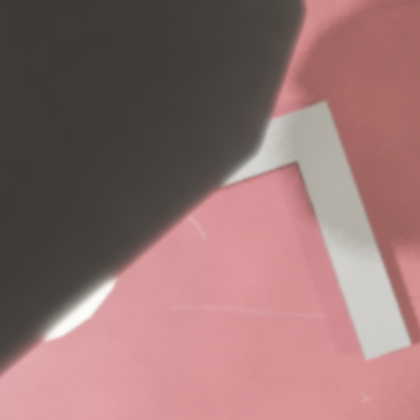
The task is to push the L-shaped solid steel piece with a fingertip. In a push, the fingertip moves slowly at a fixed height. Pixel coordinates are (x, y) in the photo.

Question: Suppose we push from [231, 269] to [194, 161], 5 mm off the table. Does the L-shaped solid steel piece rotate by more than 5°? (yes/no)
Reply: yes

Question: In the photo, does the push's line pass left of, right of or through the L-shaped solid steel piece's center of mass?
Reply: Left of it

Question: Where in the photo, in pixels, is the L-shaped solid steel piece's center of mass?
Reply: [308, 206]

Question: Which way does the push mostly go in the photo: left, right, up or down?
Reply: up
